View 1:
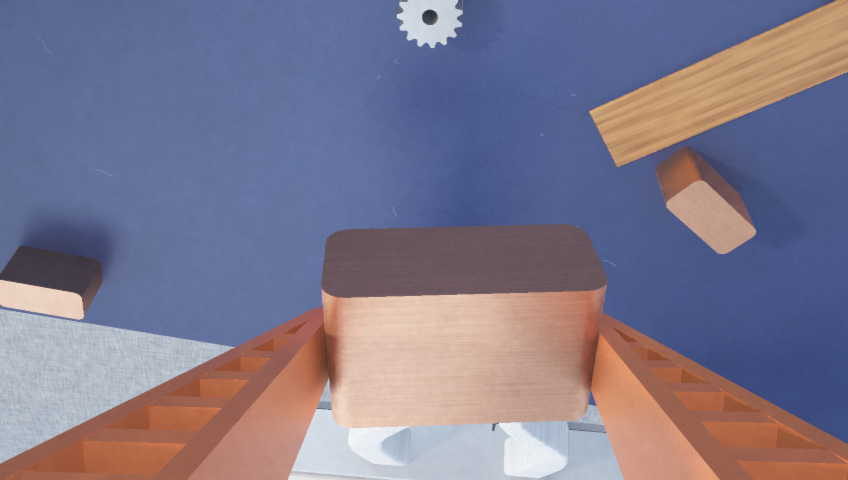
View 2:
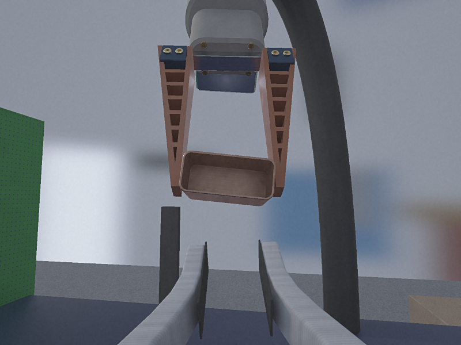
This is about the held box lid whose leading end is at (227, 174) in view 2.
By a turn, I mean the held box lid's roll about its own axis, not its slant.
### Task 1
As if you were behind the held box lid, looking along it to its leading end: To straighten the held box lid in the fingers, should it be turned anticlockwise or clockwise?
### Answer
Clockwise

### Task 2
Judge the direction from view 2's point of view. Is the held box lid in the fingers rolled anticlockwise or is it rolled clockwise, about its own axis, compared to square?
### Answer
Clockwise
